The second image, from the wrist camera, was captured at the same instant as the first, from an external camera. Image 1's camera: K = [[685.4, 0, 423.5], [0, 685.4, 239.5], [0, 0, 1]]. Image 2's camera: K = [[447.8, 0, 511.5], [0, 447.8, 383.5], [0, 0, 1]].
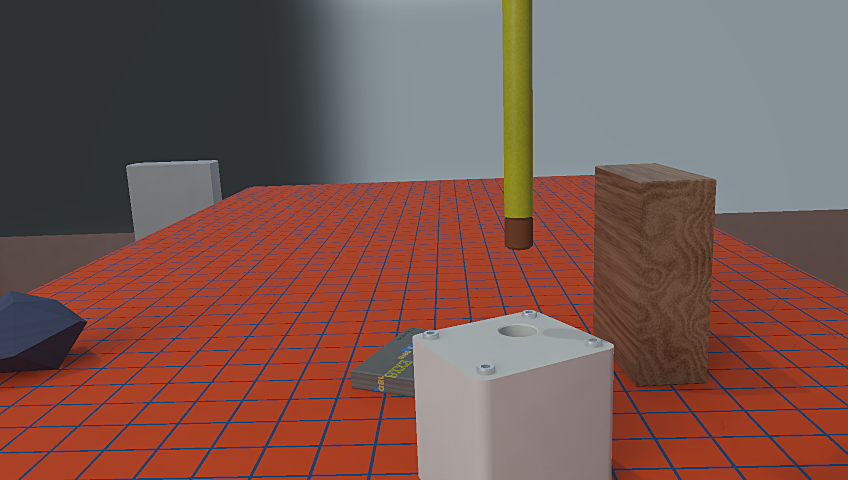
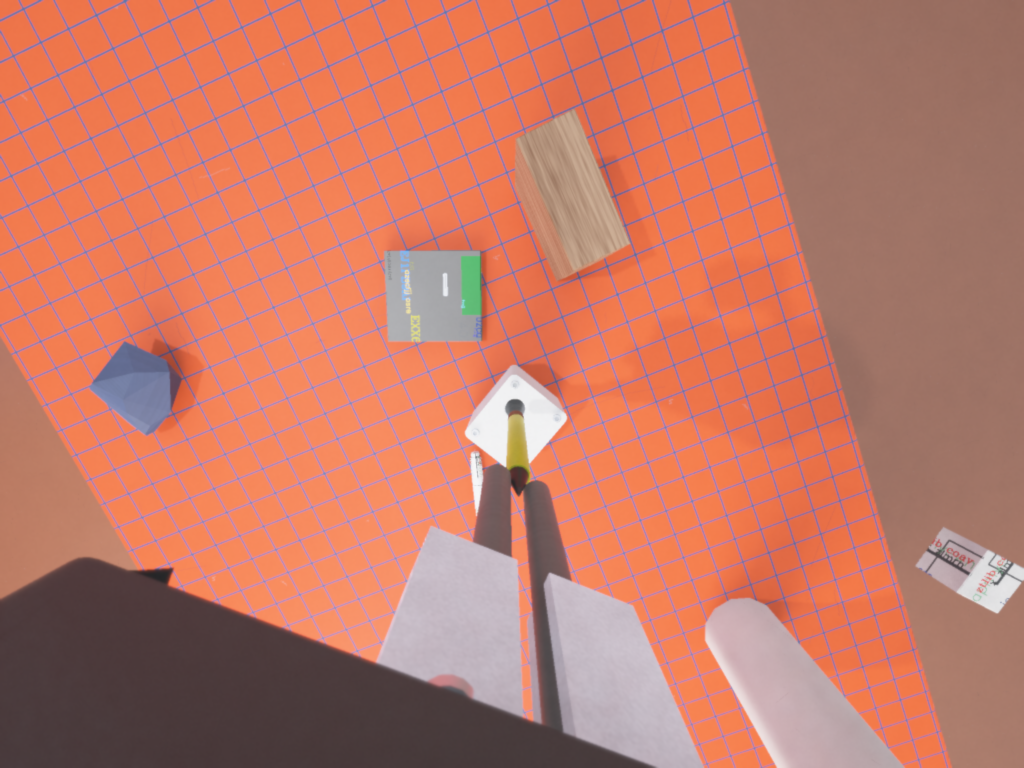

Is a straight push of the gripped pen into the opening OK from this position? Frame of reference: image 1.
Yes. It's lined up and straight, so guide it straight in.
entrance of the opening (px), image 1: (517, 330)
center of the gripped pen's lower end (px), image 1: (518, 247)
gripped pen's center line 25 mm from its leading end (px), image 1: (518, 171)
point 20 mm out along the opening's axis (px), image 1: (517, 271)
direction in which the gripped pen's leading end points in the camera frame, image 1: [0.03, 0.98, 0.20]
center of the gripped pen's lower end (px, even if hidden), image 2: (515, 417)
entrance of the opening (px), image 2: (515, 408)
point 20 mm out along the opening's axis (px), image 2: (515, 416)
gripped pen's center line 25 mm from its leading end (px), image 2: (516, 429)
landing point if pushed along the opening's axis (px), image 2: (515, 407)
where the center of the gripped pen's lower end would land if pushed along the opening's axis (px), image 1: (519, 329)
